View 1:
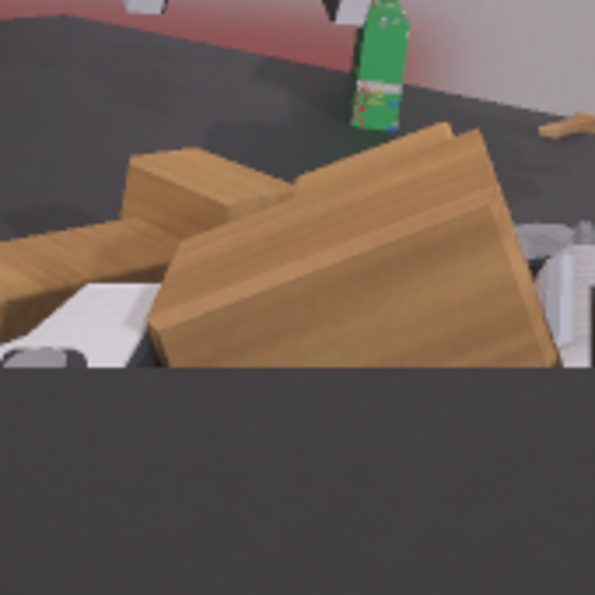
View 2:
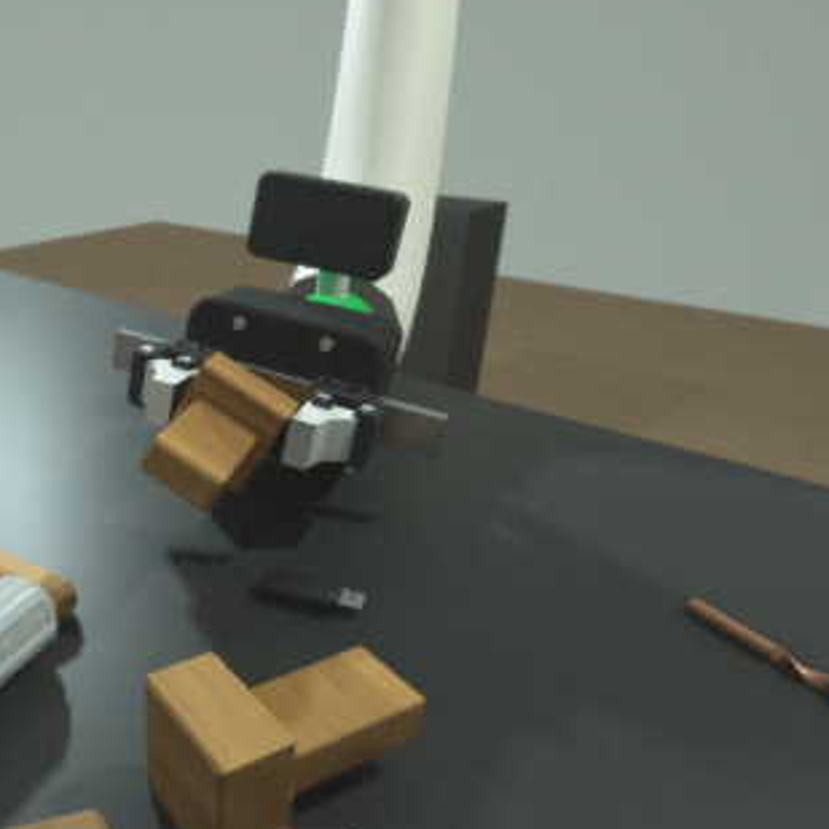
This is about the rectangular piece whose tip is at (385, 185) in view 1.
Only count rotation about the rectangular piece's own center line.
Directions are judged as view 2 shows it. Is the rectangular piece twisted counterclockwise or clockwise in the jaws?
clockwise
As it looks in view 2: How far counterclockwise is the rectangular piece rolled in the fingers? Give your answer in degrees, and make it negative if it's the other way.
-20
